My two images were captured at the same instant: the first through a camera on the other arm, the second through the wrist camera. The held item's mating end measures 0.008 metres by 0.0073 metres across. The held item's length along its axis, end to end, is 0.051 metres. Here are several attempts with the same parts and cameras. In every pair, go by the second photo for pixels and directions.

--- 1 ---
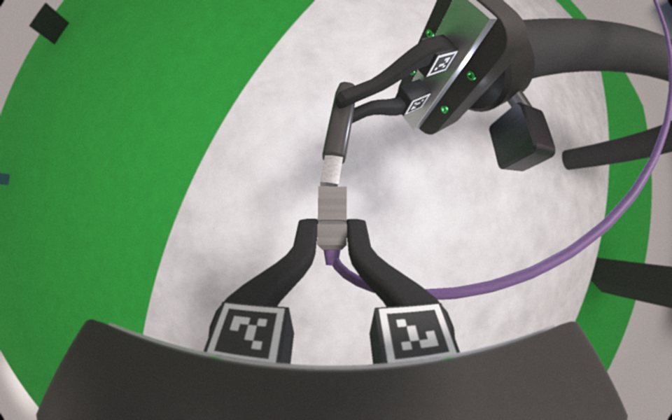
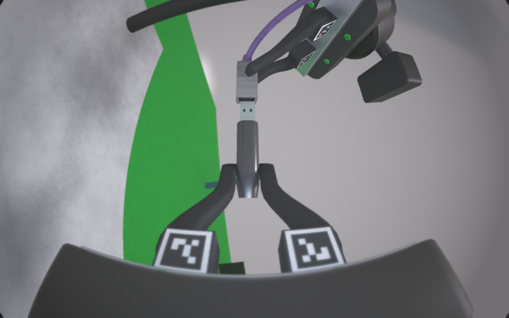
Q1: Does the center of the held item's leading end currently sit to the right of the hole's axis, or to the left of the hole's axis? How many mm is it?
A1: 0.7 mm right

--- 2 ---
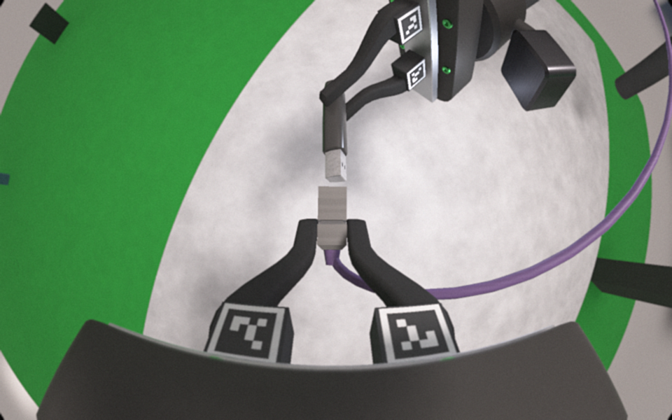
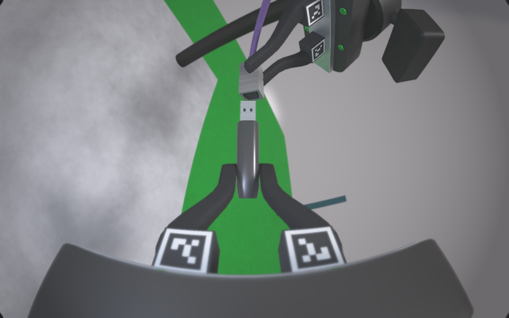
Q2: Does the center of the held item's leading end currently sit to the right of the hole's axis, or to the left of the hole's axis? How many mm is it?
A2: 2.1 mm left
